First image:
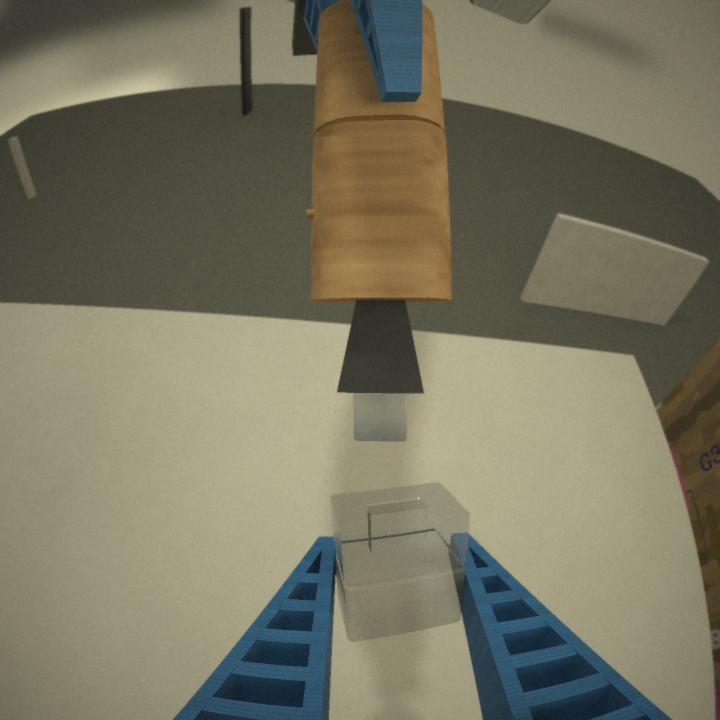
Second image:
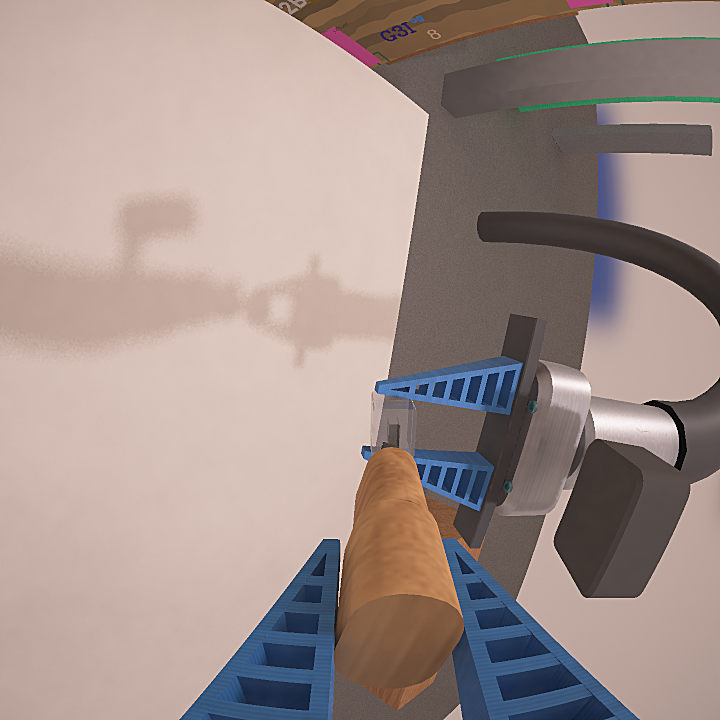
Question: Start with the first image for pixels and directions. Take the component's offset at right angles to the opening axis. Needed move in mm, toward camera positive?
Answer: 3.7 mm

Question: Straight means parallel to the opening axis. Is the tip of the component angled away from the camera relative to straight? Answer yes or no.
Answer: no

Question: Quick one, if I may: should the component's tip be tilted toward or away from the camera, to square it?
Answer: Away

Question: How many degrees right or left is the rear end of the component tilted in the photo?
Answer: 1.8° right.

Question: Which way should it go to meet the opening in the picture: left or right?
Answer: Right

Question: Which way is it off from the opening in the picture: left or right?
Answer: Left
